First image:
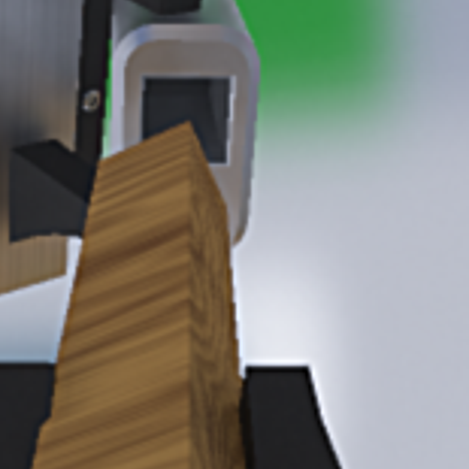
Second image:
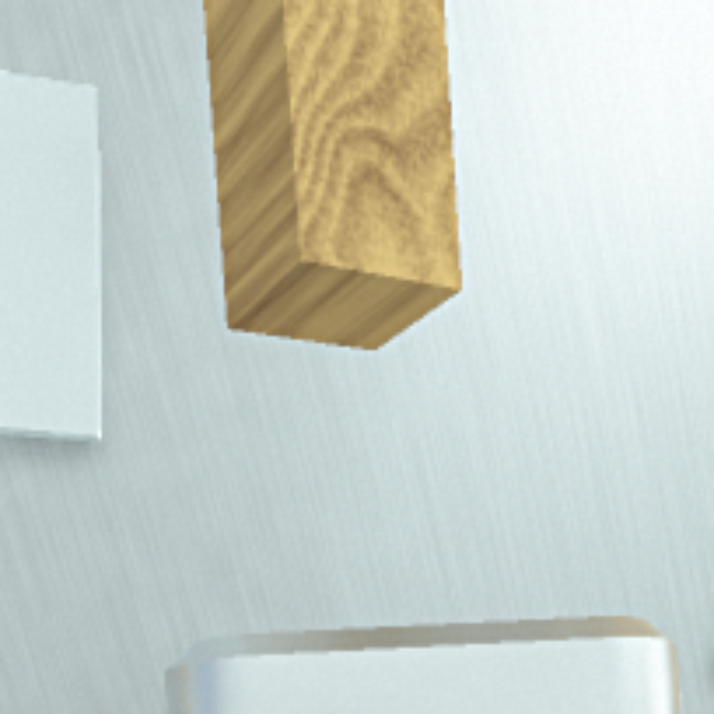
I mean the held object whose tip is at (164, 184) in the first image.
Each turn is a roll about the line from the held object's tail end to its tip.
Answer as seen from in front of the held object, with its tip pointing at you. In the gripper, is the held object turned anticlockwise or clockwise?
Clockwise

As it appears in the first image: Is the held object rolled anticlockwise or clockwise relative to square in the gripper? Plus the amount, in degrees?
26° anticlockwise

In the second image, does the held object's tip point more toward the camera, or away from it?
Toward

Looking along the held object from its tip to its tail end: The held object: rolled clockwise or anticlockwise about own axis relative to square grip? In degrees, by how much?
26° clockwise
